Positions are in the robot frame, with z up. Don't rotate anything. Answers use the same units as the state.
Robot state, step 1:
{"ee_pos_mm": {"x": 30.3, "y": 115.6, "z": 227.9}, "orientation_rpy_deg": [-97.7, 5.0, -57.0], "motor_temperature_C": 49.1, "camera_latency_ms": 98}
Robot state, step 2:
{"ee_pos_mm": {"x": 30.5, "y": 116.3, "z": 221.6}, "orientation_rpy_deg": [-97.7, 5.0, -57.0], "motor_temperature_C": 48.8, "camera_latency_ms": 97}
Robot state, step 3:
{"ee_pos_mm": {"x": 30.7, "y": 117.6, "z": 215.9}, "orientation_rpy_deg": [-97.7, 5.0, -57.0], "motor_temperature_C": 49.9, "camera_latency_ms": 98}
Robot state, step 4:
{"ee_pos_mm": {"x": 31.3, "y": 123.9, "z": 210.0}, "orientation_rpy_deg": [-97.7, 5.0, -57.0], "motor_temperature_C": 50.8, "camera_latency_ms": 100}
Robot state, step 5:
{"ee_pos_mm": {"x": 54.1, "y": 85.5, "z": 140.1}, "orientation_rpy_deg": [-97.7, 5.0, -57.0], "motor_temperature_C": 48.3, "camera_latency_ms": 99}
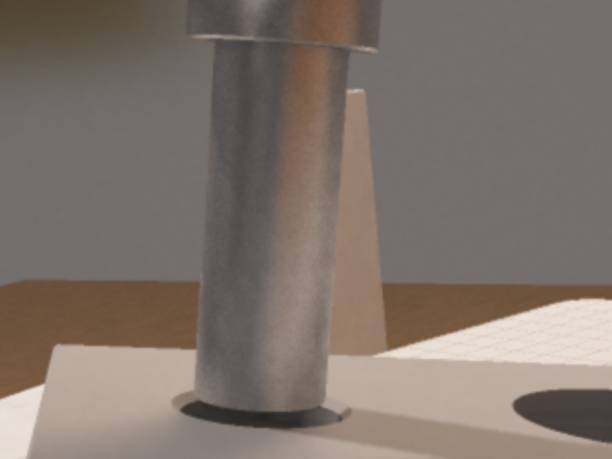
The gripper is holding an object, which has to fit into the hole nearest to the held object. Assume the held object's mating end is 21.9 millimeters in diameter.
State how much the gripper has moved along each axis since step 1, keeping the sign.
{"x": 23.8, "y": -30.1, "z": -87.8}
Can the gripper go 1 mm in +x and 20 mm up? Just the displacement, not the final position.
{"x": 1.0, "y": 0.0, "z": 20.0}
